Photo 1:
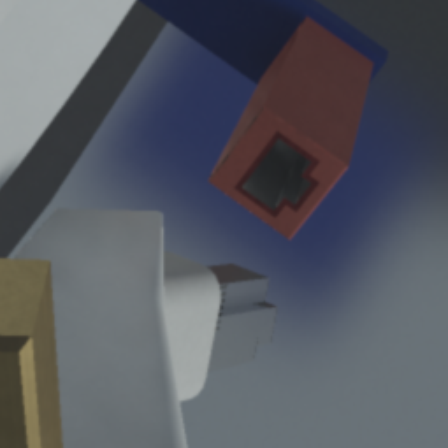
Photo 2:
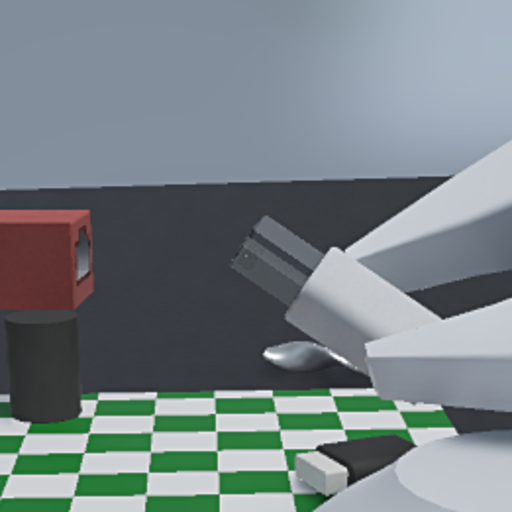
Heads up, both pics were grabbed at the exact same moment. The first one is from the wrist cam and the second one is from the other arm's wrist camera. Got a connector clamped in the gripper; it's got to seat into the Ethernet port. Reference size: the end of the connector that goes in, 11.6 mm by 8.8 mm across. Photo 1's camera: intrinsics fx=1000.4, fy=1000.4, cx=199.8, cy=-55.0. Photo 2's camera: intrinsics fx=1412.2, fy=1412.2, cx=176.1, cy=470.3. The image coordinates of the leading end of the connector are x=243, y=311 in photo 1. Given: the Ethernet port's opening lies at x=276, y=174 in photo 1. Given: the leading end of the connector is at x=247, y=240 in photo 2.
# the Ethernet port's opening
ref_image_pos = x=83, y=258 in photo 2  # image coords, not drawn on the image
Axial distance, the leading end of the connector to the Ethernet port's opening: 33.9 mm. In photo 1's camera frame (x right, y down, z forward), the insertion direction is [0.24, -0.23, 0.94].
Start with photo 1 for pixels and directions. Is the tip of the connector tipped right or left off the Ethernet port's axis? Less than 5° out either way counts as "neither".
right
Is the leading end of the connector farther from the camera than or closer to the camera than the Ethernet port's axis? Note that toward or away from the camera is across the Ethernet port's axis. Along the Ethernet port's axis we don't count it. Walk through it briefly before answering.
Photo 1: tip at x=243, y=311, Ethernet port at x=276, y=174
Photo 2: tip at x=247, y=240, Ethernet port at x=83, y=258
Let g be the gap along the axis, d the offset away from photo 1's camera, and s the offset to the right in photo 1
s ≈ 2.6 mm
In photo 1 it looks 19.3 mm out along the axis: 0.47 g + 0.88 d - 0.01 s = 19.3
In photo 2 it looks 33.6 mm out along the axis: 0.98 g + 0.19 d - 0.09 s = 33.6
Solving: g = 33.8 mm, d = 3.9 mm
Answer: farther
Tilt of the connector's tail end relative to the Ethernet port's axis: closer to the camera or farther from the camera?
closer
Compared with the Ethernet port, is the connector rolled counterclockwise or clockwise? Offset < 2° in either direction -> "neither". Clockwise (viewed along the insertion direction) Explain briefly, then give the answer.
Across its tip, its midline runs from x=236, y=352 to x=251, y=270
Matched to the Ethernet port, that would run from x=220, y=339 to x=267, y=282
So it's rolled about 31° counterclockwise
Answer: counterclockwise
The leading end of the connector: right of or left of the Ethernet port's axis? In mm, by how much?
2.6 mm right
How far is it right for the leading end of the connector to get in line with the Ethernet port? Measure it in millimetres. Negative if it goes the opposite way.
-2.6
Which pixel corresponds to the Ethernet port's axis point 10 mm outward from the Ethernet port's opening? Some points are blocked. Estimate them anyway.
x=265, y=202
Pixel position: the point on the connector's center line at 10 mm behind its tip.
x=200, y=318
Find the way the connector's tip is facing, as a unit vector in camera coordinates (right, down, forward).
[0.61, 0.18, 0.77]
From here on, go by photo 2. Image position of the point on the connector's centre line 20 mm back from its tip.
x=328, y=295
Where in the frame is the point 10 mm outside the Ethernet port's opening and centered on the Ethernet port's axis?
x=130, y=259
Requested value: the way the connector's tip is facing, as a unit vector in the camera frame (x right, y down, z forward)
[-0.82, -0.57, 0.02]
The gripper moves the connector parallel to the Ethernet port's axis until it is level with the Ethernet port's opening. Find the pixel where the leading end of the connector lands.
x=85, y=239
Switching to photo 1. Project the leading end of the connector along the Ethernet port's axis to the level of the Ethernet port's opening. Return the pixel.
x=283, y=198
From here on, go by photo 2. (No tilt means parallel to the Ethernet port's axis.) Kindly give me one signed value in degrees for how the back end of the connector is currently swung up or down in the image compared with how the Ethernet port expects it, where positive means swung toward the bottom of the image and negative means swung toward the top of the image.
+34°
